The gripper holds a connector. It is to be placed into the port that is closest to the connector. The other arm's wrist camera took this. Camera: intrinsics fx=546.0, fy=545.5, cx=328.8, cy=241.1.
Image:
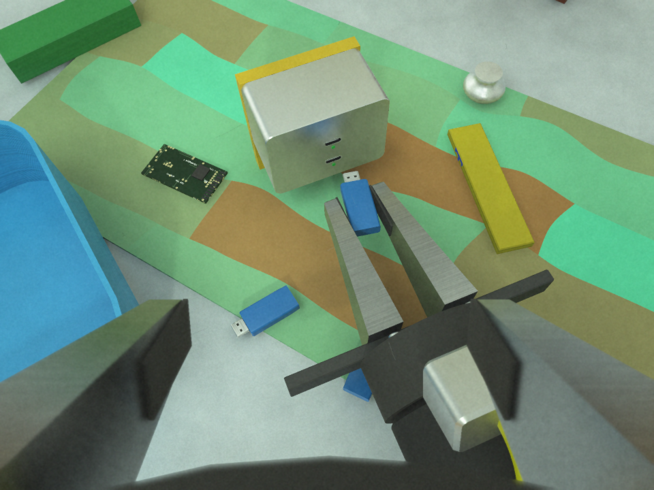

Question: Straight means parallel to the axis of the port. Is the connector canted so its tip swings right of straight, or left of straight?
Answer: Right
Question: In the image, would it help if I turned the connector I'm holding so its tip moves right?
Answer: No
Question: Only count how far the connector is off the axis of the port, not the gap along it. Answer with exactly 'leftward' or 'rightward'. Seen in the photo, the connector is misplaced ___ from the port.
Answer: rightward
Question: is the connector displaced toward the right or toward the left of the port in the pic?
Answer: toward the right
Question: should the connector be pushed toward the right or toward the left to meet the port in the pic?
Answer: toward the left
